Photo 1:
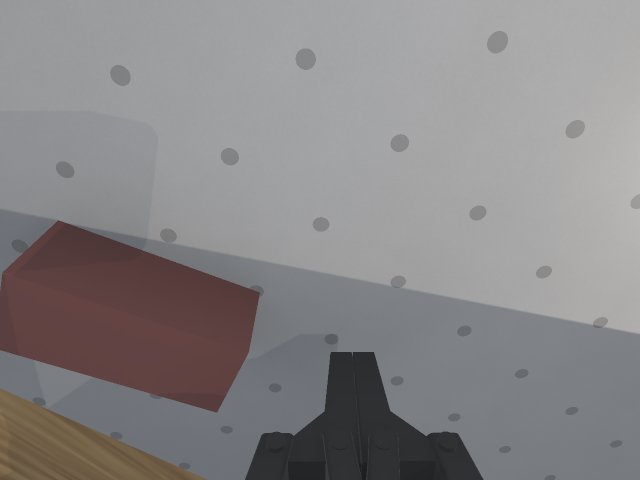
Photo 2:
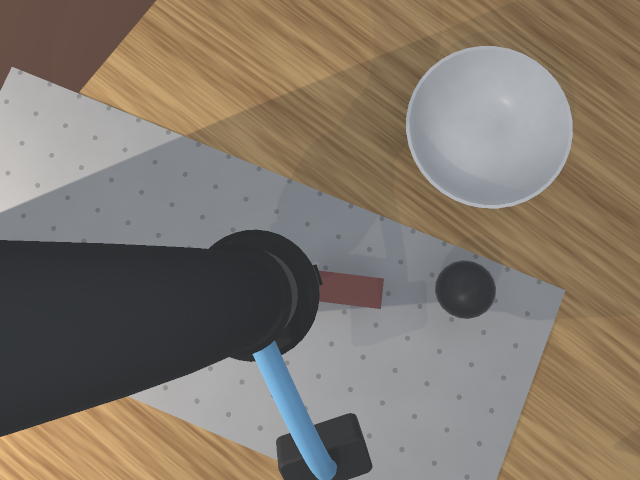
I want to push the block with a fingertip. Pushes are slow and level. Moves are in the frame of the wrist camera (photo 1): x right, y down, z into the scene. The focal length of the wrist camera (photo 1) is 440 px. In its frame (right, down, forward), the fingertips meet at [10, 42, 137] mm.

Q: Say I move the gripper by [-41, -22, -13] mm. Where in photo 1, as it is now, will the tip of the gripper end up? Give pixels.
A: [208, 309]

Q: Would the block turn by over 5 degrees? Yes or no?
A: Yes

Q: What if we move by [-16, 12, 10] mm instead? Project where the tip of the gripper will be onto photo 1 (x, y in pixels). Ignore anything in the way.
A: [299, 402]
